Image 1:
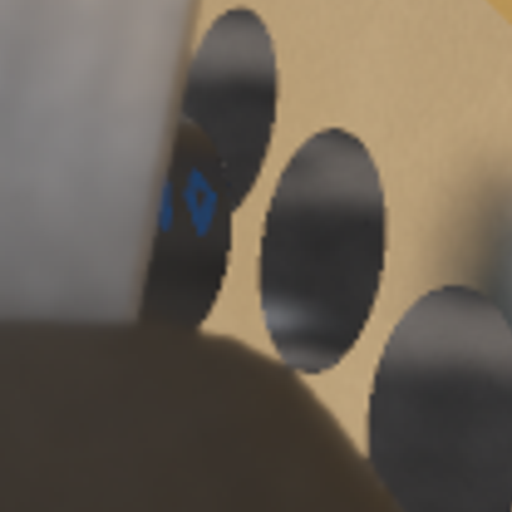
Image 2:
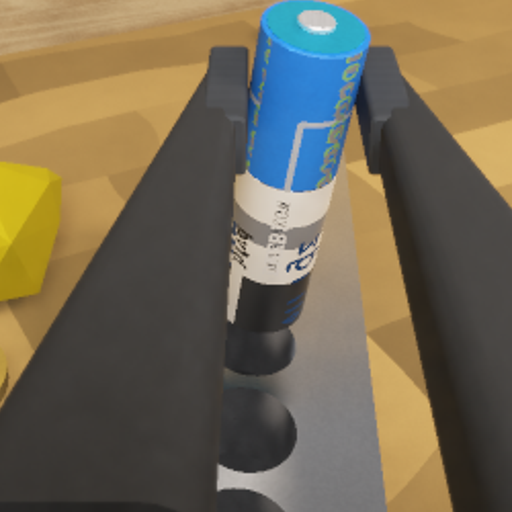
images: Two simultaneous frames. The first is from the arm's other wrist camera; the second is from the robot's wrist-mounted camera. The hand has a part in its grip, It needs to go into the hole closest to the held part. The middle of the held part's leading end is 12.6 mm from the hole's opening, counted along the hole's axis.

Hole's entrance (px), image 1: x=318, y=250
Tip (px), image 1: x=164, y=231
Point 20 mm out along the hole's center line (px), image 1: x=66, y=209
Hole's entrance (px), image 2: x=251, y=341
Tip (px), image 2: x=259, y=296
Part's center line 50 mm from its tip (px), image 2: x=300, y=99
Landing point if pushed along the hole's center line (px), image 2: x=251, y=345
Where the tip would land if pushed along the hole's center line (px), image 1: x=324, y=257
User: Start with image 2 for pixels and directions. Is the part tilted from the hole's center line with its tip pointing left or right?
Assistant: Left
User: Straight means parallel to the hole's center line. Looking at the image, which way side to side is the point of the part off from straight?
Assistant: Left
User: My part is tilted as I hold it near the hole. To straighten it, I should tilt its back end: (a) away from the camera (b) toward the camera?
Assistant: a
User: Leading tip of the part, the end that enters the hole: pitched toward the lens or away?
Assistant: Away
